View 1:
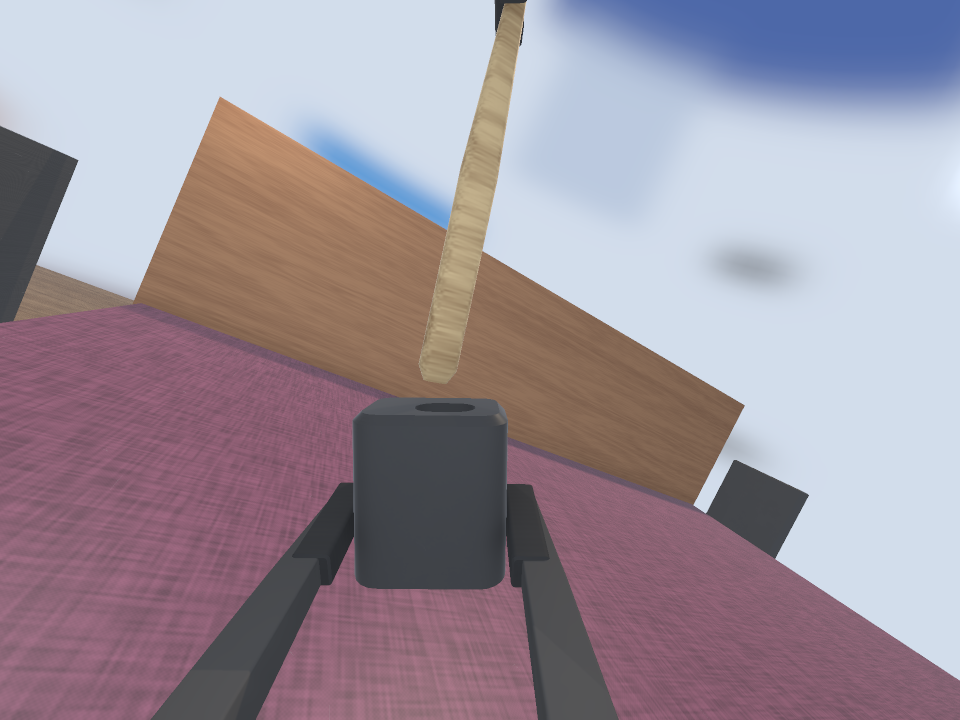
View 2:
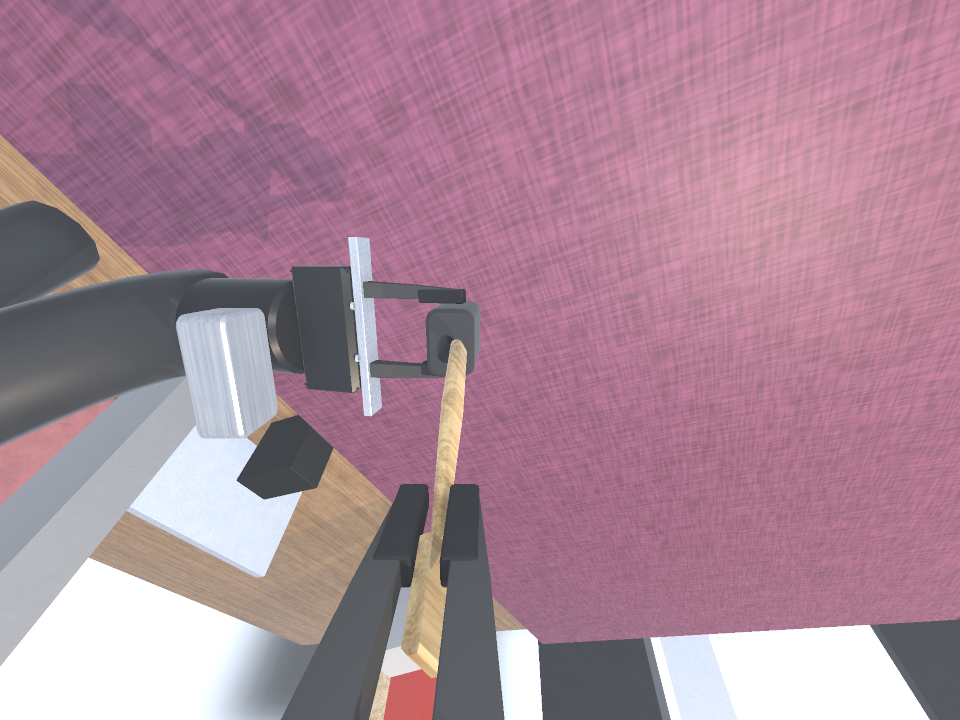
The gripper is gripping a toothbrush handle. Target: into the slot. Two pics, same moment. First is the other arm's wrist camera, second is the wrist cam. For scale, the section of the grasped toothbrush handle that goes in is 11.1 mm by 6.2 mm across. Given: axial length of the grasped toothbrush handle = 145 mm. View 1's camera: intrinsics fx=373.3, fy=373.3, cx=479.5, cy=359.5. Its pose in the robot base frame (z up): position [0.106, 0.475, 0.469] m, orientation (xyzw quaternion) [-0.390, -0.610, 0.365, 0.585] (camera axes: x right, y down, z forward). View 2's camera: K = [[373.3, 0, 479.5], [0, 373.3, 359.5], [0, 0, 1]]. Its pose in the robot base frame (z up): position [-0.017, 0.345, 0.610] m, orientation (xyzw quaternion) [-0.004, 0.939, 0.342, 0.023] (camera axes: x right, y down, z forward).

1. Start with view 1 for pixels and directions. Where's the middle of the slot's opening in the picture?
[445, 407]
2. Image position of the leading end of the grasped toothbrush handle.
[434, 381]
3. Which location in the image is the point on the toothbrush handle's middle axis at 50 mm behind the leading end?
[472, 207]
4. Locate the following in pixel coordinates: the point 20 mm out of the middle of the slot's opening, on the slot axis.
[445, 330]
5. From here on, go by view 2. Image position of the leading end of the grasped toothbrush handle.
[459, 345]
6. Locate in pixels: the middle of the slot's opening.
[446, 349]
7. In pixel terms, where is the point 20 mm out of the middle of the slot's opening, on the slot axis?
[439, 358]
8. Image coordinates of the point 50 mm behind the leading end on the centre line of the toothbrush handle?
[453, 395]
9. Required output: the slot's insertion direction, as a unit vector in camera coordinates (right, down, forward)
[0.08, -0.26, 0.96]
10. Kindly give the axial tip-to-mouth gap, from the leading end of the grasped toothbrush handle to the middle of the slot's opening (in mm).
5.5 mm
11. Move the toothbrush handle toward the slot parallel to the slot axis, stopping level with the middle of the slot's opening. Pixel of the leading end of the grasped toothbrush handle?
[460, 343]
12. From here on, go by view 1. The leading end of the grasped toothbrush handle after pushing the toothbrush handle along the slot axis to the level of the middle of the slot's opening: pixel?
[434, 401]
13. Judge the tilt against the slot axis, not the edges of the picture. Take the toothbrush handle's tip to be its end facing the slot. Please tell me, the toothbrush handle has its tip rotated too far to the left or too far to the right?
Too far to the left.
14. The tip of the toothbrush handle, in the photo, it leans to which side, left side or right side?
left
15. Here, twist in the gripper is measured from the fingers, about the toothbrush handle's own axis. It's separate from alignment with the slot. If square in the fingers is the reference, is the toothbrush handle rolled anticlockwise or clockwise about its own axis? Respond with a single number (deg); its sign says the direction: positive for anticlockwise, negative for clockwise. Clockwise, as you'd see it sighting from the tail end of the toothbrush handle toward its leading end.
26
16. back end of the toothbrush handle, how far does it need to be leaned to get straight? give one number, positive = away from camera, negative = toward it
-3°
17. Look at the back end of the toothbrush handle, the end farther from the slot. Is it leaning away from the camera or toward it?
Away
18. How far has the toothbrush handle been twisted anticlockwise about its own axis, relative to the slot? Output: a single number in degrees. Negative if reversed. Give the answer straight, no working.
26
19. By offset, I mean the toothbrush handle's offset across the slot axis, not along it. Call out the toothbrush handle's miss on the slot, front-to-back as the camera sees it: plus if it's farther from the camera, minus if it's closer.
+8.3 mm
